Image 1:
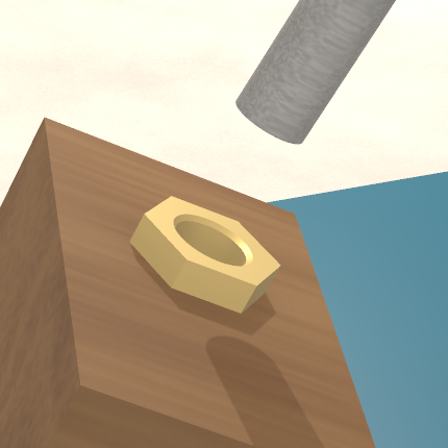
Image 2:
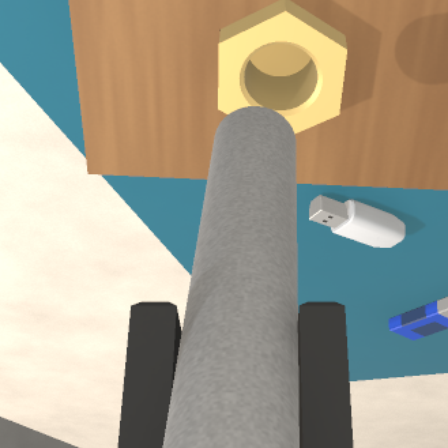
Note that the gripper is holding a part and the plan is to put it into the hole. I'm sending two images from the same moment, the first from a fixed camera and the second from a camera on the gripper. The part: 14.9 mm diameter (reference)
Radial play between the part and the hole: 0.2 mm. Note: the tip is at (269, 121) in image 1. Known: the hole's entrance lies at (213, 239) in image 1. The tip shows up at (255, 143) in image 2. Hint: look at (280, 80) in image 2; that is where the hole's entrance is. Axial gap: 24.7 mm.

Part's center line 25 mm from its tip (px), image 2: (249, 219)
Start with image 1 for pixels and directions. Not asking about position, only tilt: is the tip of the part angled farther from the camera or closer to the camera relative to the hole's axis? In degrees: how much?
3° closer
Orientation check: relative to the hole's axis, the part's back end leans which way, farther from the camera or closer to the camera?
Farther
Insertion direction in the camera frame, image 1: [-0.40, 0.77, 0.49]
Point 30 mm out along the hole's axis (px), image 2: (282, 161)
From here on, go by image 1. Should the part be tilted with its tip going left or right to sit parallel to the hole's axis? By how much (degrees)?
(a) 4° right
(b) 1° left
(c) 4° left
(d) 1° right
a
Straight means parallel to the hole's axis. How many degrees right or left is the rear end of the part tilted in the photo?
4° right.
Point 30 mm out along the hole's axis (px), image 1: (286, 108)
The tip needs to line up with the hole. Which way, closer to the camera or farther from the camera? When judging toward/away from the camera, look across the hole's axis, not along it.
Closer
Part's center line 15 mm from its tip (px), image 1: (312, 54)
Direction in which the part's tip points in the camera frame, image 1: [-0.47, 0.76, 0.45]
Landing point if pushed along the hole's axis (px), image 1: (210, 227)
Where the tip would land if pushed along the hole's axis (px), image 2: (257, 78)
